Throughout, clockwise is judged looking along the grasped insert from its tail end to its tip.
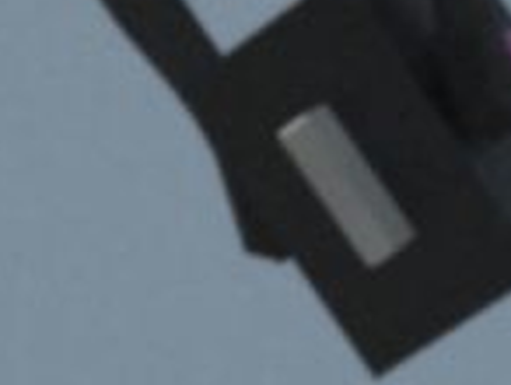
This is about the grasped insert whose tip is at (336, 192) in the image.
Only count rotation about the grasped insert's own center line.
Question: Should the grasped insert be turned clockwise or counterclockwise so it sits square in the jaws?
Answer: Counterclockwise
